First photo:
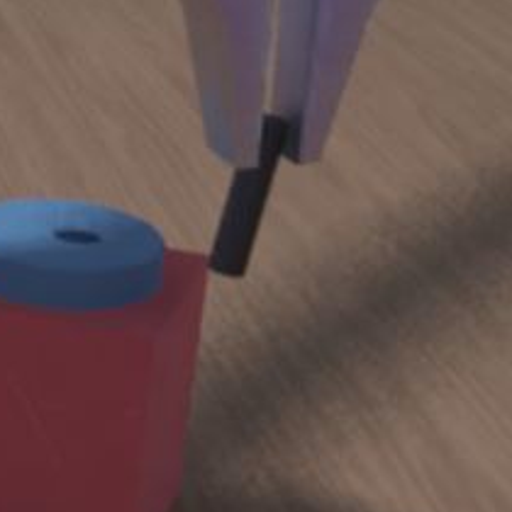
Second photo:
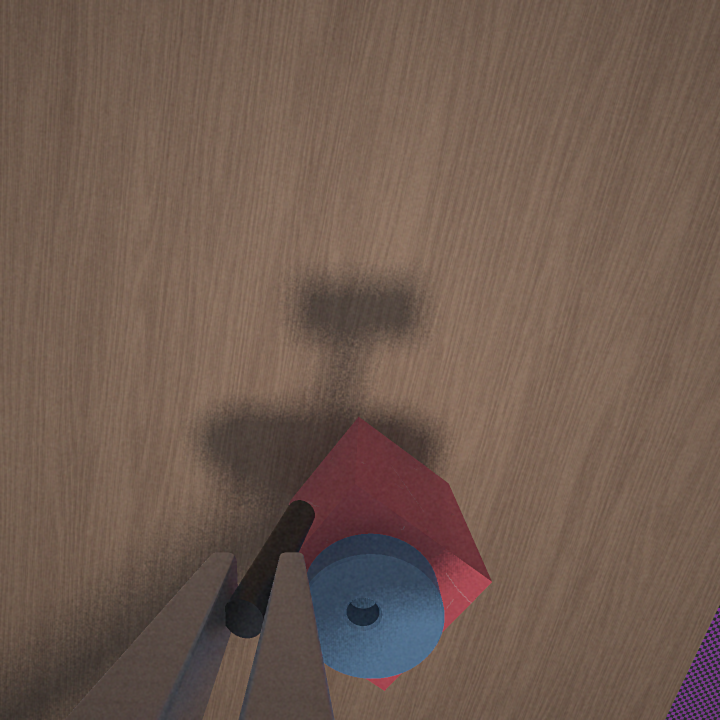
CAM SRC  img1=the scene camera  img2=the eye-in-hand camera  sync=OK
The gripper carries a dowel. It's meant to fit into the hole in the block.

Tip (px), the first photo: x=226, y=270
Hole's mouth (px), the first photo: x=77, y=234
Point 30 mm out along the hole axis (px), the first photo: x=91, y=111
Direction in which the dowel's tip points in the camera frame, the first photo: [-0.20, 0.90, 0.40]
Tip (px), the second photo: x=300, y=513
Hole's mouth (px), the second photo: x=362, y=614
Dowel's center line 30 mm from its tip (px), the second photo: x=255, y=596
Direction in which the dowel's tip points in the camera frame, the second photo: [0.15, -0.15, 0.98]
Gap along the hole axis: 5 mm
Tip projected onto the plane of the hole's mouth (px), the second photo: x=303, y=503
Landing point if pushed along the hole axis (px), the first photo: x=223, y=290
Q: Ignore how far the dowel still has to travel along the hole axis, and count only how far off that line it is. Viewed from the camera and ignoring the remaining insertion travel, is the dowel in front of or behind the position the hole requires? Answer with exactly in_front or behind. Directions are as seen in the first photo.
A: in_front
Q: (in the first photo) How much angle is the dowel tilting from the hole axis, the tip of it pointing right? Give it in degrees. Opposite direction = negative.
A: -7.9
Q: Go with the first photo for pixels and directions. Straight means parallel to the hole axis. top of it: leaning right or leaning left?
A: right
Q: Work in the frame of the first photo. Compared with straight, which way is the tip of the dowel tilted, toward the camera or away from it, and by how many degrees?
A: Toward the camera, 1.9°
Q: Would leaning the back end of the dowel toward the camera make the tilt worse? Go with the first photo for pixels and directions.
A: No
